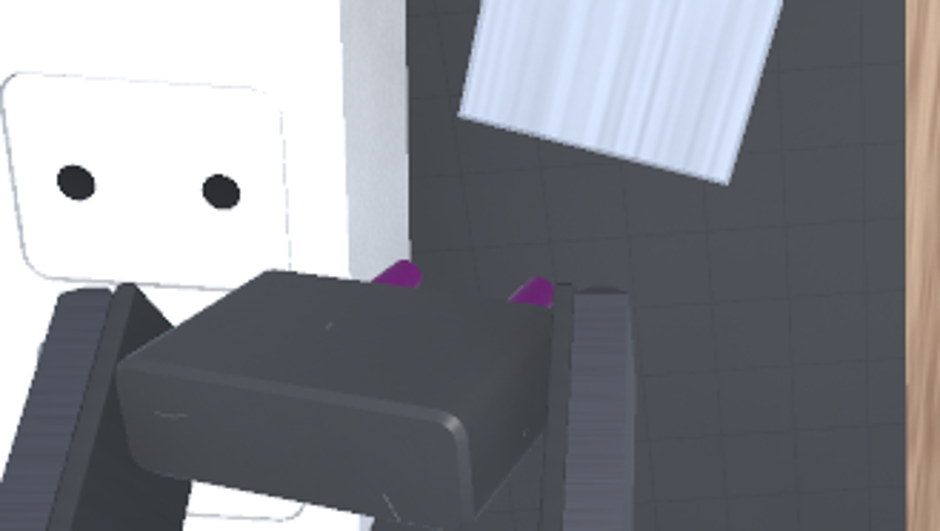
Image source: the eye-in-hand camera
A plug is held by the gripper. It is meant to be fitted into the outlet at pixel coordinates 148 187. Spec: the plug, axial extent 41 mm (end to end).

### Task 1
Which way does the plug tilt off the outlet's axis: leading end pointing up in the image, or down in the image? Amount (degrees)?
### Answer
up, 1 deg

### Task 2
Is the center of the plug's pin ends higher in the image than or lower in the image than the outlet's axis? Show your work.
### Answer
Leading end at (474, 282), outlet at (148, 187)
Gap along the axis ≈ 7.9 mm
Pushed straight in, it lands at (483, 258)
Its miss has a component of 71.7 px down in the image
Scale that way ≈ 7.03 px/mm
Offset = 71.7 / 7.03 = 10.2 mm
Answer: lower

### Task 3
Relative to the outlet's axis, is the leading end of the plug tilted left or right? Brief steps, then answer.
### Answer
Leading end at (474, 282)
30 mm back along its center line: (344, 394)
If it were straight, that would be at (425, 398)
The difference has a component of 84.4 px left
At about 9.56 px/mm, that's 84.4 / 9.56 = 8.8 mm
Its back end leans asin(8.8 / 30) = 17° that way, so its leading end points right
Answer: right

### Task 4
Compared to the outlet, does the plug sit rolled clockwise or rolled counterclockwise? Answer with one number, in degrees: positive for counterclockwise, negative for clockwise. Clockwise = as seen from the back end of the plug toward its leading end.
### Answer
+4
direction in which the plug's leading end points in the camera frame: [0.29, -0.35, 0.89]
